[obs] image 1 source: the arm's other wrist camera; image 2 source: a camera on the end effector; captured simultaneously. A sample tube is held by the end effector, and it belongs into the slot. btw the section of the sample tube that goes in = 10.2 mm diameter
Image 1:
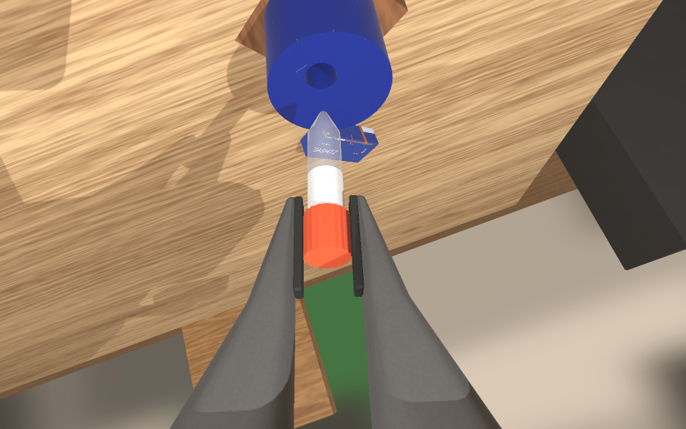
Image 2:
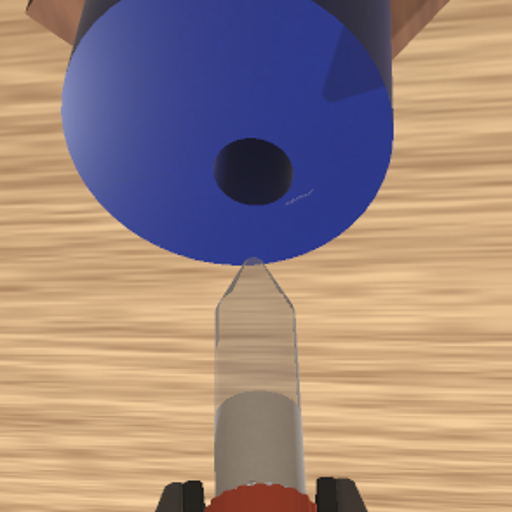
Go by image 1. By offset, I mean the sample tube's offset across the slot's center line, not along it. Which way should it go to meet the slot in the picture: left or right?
Right

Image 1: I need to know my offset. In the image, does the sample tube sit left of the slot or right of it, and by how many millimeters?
Left of it, 1 mm

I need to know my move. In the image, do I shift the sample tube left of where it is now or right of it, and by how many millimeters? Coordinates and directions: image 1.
Right of it, 1 mm

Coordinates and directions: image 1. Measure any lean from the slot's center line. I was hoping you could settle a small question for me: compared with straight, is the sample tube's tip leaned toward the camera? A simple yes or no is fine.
No

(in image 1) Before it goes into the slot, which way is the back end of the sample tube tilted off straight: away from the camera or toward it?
The back end is tilted 1.5° toward the camera.

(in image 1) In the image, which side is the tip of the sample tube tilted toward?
Right

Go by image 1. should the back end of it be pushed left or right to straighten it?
right

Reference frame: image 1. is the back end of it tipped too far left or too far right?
left
